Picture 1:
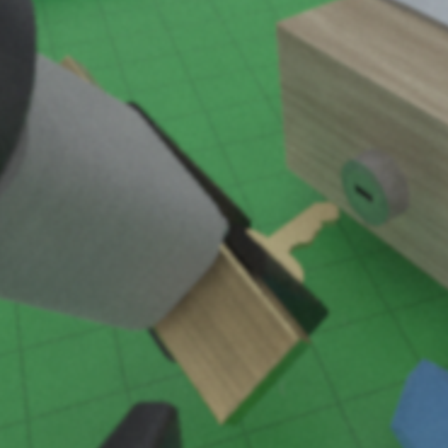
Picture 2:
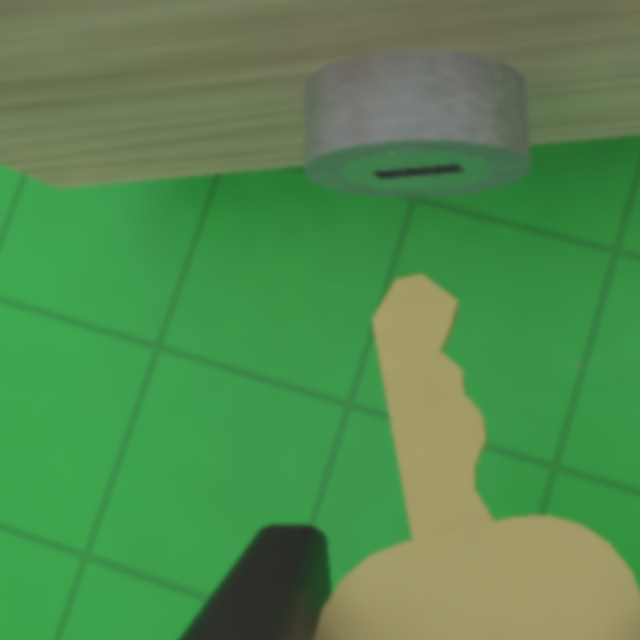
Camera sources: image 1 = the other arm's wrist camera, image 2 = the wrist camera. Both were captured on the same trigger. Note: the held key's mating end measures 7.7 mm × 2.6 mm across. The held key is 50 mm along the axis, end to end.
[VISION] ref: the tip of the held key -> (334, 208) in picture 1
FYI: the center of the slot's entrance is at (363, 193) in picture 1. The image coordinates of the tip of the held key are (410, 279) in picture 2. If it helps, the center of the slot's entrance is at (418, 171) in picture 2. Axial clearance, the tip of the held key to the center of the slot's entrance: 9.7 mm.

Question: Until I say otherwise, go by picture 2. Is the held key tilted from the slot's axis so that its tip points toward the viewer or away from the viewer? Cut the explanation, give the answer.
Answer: away

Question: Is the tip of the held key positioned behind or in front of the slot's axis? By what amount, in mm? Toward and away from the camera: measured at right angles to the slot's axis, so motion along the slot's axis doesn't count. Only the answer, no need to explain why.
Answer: 1.0 mm behind

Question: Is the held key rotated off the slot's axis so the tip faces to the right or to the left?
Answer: left

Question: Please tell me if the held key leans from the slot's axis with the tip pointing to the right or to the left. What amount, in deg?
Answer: 10 degrees left
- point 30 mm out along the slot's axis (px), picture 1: (275, 241)
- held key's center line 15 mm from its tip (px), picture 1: (296, 236)
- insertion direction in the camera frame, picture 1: [0.75, -0.40, 0.53]
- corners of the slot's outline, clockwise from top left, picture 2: (370, 171), (458, 163), (465, 171), (380, 179)
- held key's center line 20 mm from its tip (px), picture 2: (454, 505)
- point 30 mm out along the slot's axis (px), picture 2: (426, 514)
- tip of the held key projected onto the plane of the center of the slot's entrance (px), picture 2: (408, 174)
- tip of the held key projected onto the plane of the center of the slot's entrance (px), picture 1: (361, 193)

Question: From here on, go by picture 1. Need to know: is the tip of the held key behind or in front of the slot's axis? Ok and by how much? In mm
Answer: 1.3 mm behind

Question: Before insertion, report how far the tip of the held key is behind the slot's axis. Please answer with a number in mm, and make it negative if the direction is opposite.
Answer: 1.3
